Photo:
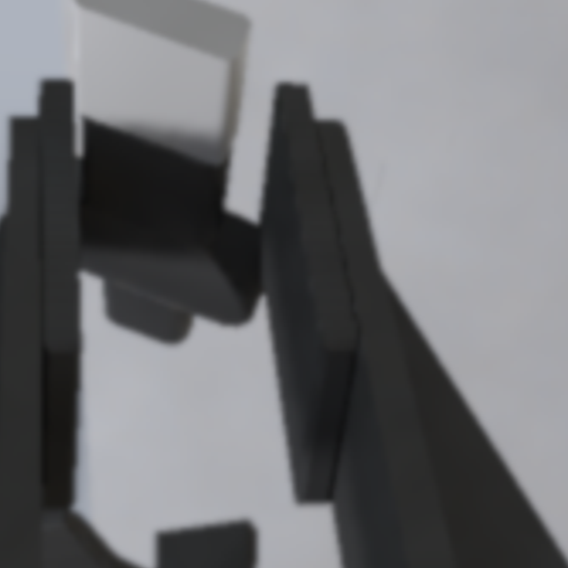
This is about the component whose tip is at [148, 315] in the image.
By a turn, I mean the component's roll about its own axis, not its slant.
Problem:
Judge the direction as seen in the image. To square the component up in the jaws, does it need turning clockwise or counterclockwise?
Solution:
counterclockwise
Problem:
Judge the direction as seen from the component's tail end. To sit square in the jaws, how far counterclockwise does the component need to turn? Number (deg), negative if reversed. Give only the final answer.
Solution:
24.2
